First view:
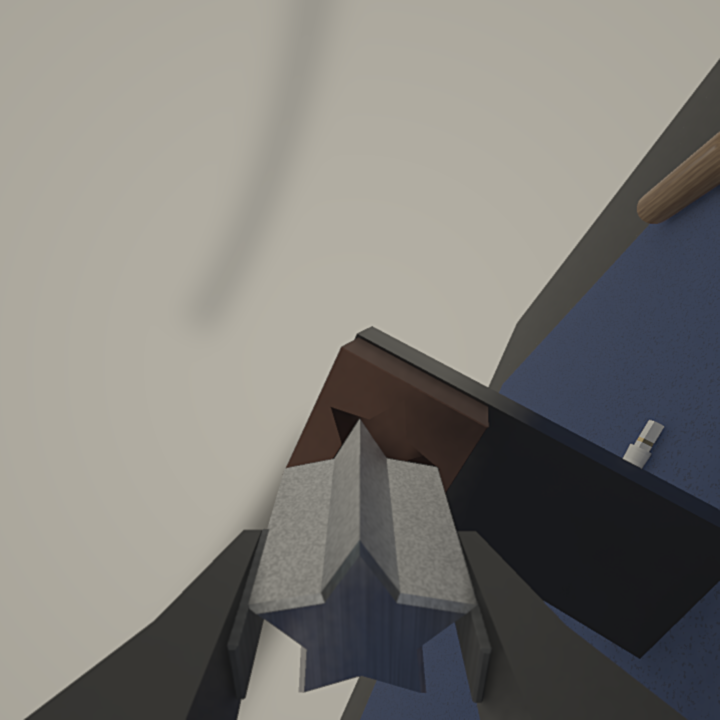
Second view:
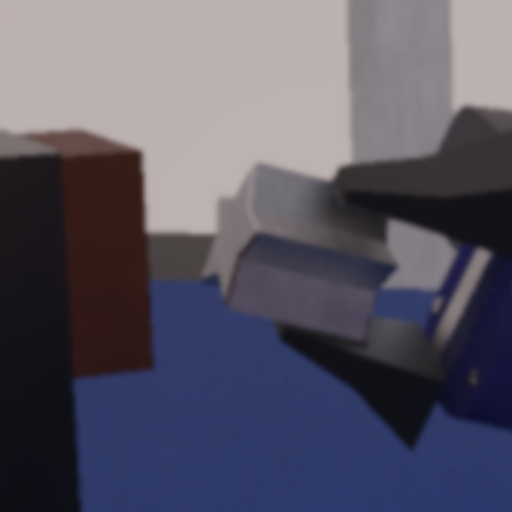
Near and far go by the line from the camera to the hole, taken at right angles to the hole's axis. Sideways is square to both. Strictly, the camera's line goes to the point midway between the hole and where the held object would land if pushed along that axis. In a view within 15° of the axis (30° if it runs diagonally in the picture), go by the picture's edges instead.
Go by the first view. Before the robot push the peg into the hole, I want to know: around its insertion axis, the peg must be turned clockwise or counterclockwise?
Clockwise

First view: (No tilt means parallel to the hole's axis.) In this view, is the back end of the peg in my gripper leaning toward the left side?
No

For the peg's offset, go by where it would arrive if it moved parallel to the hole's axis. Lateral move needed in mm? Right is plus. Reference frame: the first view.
-1.3 mm

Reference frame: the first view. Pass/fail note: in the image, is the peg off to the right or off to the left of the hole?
Off to the right

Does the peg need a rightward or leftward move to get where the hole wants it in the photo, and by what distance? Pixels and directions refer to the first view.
Leftward, 1.3 mm

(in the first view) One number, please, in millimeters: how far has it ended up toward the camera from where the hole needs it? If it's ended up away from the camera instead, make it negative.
+7.7 mm

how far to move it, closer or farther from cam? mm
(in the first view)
farther, 7.7 mm

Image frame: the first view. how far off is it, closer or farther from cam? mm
closer, 7.7 mm
